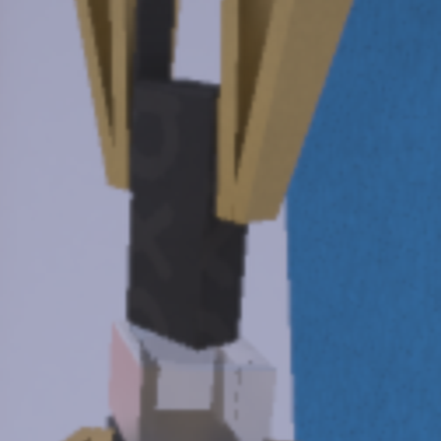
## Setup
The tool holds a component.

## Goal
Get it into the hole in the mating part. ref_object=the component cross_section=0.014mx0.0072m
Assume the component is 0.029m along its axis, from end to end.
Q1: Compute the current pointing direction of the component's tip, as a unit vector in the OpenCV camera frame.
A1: [-0.04, 0.90, 0.43]
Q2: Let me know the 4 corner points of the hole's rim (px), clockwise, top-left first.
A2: (139, 324), (213, 325), (245, 360), (163, 359)
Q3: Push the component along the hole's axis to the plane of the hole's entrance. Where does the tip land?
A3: (179, 348)
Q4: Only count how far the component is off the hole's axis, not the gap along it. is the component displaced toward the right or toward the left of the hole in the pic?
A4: toward the left
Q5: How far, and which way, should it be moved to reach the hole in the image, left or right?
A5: 1 mm right
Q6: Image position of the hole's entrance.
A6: (189, 341)
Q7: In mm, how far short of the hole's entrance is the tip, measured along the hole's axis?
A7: 2 mm
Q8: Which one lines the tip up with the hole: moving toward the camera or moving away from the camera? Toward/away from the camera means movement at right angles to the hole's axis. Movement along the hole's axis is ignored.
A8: Away
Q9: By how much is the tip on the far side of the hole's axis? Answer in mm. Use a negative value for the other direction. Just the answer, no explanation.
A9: -4
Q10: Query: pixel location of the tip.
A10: (181, 333)
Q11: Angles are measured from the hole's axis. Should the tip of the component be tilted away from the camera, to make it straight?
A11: No
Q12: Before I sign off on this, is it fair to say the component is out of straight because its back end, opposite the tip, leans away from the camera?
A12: No
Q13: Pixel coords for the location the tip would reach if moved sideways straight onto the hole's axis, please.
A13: (190, 326)
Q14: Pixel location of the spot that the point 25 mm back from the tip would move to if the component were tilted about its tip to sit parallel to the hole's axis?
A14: (196, 120)
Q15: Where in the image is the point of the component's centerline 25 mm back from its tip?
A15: (193, 121)
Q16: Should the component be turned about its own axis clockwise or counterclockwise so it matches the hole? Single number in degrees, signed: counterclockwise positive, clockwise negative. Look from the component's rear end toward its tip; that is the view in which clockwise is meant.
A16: -29.1
